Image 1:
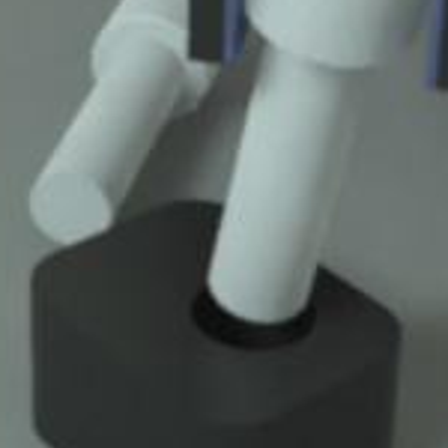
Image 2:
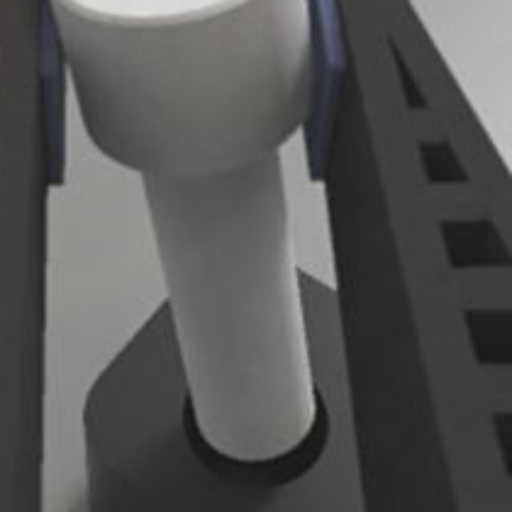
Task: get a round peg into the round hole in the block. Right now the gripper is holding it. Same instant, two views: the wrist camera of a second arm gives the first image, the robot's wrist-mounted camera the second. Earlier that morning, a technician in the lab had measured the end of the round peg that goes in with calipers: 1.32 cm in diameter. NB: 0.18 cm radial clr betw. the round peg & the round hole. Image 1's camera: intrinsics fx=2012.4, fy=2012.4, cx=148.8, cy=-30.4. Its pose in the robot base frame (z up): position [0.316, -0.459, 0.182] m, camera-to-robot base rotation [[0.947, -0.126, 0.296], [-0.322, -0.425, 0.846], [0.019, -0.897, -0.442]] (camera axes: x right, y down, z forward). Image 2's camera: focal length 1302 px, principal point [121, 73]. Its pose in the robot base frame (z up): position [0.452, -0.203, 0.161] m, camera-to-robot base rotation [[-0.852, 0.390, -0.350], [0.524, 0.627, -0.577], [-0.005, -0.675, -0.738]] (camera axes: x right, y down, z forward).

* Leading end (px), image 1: [258, 284]
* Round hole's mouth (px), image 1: [253, 312]
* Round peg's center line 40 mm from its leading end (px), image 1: [319, 52]
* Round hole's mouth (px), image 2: [255, 418]
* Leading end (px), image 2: [255, 409]
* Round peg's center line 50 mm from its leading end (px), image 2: [192, 67]
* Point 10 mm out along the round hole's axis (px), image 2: [262, 374]
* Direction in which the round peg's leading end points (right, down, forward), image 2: [0.17, 0.77, 0.62]
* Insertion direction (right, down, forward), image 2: [0.01, 0.67, 0.74]
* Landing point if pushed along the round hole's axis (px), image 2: [252, 425]
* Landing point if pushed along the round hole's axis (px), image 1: [257, 308]

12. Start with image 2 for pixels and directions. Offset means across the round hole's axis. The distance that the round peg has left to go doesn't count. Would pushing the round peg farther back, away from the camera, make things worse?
No

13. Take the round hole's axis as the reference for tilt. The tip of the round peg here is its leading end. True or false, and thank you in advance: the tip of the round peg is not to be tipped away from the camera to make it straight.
False

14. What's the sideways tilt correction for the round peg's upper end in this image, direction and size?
Right, 11°

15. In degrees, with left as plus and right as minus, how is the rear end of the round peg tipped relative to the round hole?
+11°

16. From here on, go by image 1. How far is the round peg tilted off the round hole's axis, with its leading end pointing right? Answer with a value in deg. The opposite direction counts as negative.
-8

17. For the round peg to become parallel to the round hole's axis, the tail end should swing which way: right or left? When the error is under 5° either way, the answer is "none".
Left
